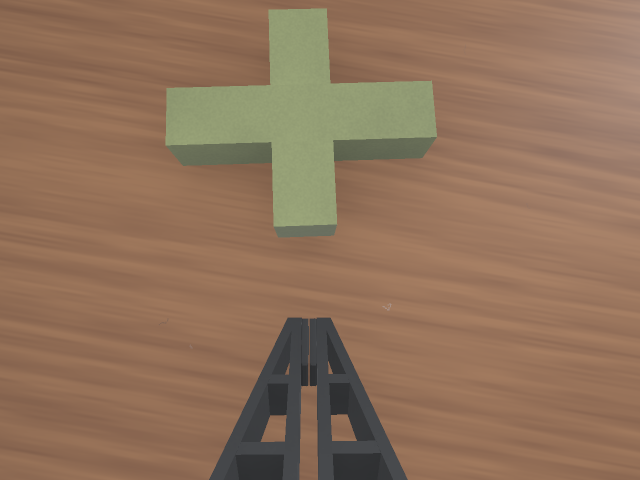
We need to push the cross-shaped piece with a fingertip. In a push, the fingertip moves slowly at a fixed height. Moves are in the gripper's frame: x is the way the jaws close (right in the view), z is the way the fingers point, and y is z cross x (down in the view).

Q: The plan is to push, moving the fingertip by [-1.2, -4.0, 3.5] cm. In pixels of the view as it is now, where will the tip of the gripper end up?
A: [267, 140]

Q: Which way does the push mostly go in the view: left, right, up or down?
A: up

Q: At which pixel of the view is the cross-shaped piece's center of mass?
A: [302, 125]

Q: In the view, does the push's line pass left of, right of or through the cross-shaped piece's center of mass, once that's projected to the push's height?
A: Left of it

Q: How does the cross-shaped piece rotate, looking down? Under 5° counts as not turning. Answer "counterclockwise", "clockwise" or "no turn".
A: clockwise
